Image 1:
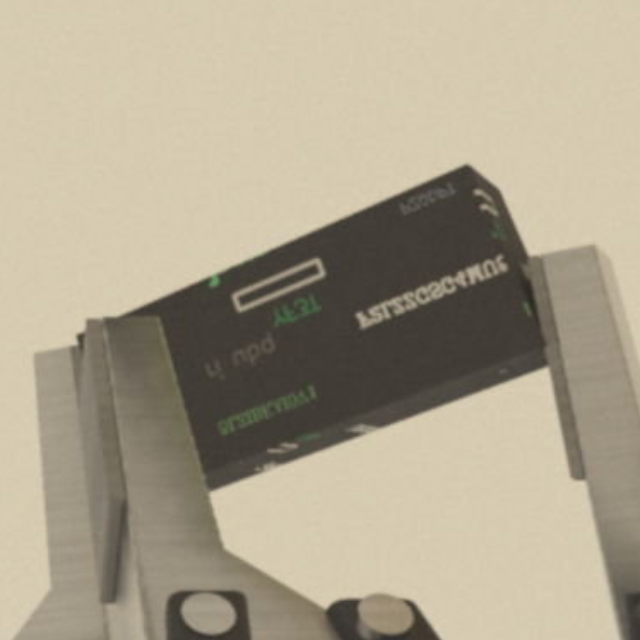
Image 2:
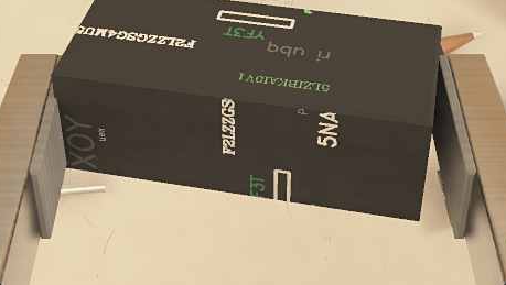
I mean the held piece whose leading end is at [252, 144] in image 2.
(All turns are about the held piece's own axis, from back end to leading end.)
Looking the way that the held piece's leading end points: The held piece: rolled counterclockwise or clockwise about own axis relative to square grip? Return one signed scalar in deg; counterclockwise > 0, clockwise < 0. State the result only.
-11.7
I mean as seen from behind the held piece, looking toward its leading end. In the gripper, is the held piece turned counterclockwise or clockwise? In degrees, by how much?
11.7 deg clockwise
